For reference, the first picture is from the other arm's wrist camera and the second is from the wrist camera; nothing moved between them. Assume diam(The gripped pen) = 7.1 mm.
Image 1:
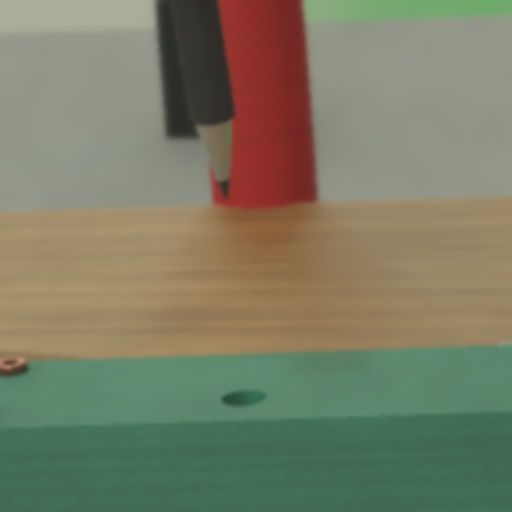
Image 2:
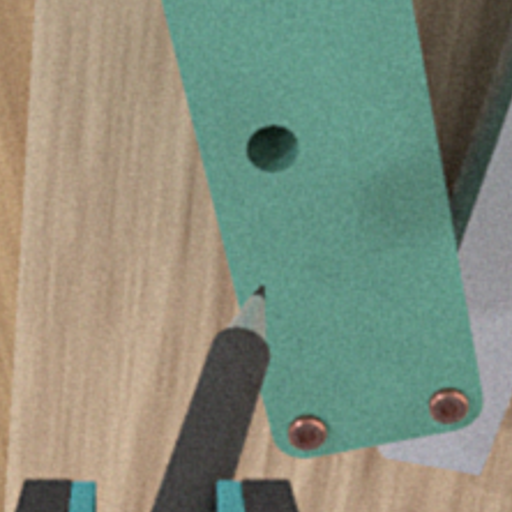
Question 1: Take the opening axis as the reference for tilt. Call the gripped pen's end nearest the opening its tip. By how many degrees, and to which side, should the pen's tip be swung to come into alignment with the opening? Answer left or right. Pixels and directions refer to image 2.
13 degrees, left
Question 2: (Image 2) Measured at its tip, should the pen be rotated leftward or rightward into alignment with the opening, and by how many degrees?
Leftward, 13°
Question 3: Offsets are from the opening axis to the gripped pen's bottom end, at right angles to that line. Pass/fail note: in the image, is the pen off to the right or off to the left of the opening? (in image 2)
Off to the left
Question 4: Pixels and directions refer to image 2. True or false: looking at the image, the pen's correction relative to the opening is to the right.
True
